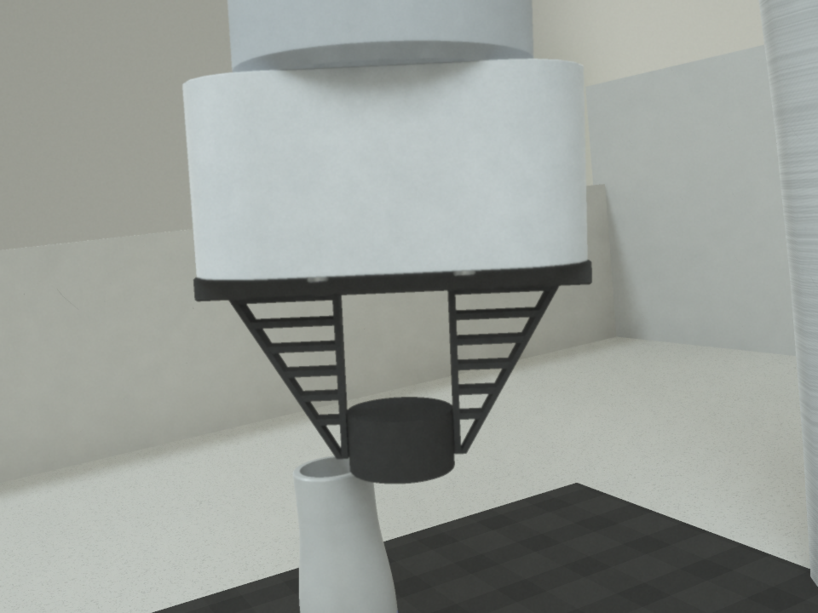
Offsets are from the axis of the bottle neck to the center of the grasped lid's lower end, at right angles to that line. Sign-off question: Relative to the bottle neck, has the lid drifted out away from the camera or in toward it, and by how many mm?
In toward the camera, 20.3 mm
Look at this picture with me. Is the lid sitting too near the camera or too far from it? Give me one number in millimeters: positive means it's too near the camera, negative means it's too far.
+20.3 mm
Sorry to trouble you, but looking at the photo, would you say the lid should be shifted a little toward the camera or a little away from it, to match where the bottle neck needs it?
away
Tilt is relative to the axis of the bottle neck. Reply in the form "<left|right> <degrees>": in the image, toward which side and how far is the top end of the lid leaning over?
right 3.4
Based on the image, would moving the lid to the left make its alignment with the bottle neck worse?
No
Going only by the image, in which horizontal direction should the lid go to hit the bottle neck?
Leftward
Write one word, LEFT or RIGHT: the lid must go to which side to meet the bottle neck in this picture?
LEFT
